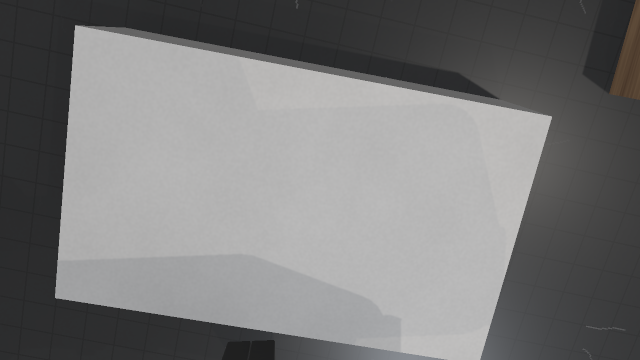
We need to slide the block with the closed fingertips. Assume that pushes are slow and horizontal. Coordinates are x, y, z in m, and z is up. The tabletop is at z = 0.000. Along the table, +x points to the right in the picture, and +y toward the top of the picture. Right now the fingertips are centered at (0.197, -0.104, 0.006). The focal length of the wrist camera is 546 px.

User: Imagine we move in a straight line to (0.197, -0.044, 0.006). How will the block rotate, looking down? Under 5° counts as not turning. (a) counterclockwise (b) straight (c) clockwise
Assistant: c
